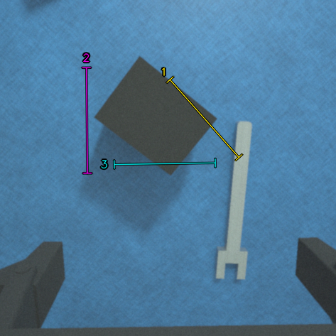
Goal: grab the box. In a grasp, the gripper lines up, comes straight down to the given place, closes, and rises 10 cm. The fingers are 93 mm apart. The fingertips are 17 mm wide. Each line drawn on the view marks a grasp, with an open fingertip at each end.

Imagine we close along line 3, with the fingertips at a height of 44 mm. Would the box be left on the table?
Yes
